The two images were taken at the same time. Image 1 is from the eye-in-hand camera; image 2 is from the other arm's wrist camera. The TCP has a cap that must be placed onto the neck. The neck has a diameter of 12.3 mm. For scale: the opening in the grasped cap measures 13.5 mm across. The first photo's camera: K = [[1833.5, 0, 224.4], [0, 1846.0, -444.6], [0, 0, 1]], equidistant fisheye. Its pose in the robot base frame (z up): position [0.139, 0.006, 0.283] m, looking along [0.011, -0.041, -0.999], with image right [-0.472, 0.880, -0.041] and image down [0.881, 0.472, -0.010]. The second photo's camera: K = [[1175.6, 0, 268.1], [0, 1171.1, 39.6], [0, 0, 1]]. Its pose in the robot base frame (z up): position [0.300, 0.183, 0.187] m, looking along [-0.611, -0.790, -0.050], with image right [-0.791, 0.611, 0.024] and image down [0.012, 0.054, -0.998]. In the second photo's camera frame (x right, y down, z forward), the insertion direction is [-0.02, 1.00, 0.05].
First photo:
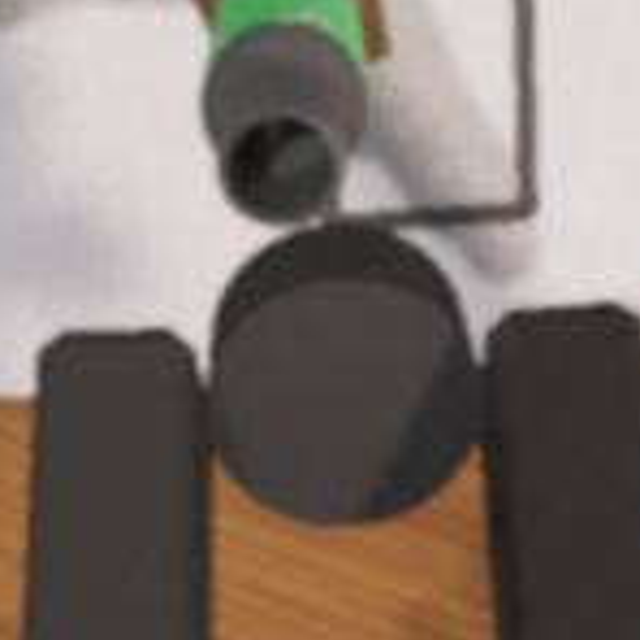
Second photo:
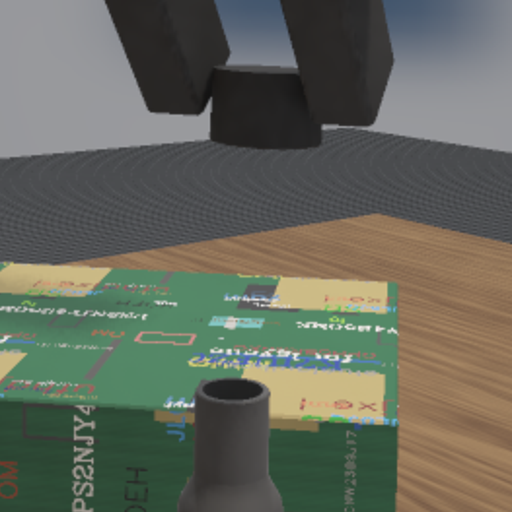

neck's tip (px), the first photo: (281,168)
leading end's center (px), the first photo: (337,339)
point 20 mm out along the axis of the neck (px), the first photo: (278,244)
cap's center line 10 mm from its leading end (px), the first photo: (343,396)
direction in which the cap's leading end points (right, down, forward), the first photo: [0.02, 0.03, 1.00]
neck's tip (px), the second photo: (232,389)
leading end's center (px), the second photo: (265,142)
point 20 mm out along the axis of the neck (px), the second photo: (235,269)
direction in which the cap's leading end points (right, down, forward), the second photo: [-0.05, 1.00, 0.04]
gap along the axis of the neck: 41.2 mm
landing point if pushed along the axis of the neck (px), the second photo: (259,392)
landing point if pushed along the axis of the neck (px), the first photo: (329,160)
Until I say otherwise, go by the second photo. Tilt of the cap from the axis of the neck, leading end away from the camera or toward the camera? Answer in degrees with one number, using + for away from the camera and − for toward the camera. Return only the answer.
0
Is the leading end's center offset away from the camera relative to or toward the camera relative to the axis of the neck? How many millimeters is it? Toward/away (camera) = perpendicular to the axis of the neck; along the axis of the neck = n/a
1.1 mm toward
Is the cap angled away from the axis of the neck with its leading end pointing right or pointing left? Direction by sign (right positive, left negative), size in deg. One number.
-2
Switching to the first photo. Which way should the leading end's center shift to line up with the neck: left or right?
left
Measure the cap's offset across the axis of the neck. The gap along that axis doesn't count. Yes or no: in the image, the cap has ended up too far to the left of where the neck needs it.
No
